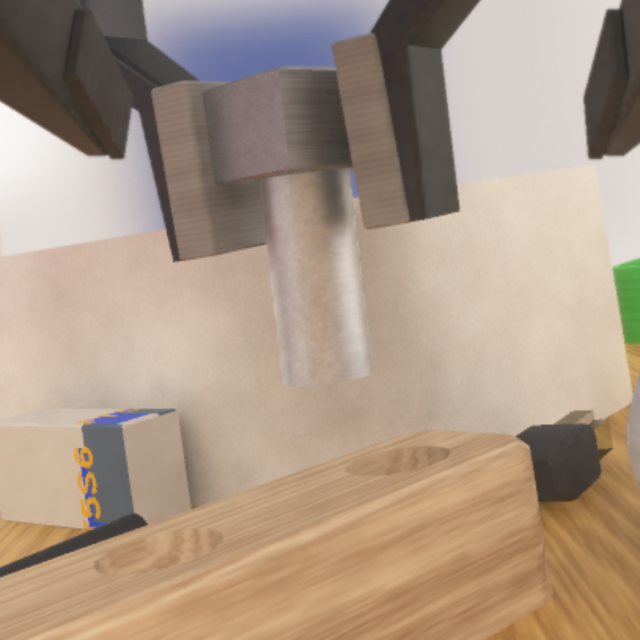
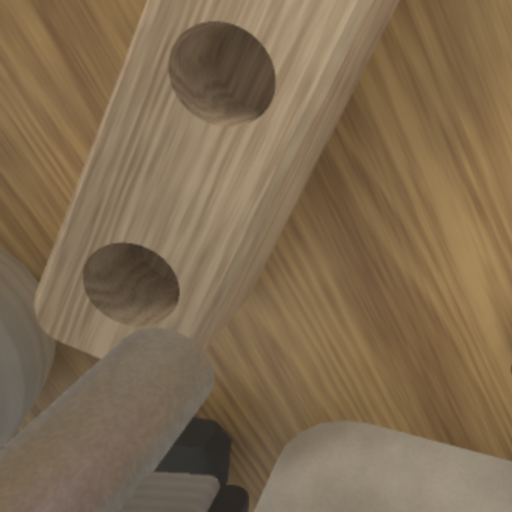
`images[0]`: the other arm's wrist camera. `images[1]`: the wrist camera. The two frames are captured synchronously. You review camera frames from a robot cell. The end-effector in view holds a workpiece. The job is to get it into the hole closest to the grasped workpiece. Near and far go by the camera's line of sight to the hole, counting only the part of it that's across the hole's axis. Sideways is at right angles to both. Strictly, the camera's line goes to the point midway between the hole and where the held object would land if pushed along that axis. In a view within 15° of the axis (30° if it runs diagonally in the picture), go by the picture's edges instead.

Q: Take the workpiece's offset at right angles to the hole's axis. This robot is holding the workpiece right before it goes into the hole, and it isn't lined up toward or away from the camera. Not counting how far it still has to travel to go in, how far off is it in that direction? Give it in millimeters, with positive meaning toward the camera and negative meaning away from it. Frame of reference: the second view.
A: +4.8 mm
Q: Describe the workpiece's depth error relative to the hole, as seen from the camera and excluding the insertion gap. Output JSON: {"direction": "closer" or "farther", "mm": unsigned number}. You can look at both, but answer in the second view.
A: {"direction": "closer", "mm": 4.8}
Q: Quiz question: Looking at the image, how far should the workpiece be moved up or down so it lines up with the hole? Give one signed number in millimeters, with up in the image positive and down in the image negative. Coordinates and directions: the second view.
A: +13.6 mm
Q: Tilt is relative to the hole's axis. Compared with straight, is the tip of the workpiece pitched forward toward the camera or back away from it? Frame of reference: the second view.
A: The tip is pitched forward toward the camera.
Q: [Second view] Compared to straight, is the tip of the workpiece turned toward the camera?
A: Yes
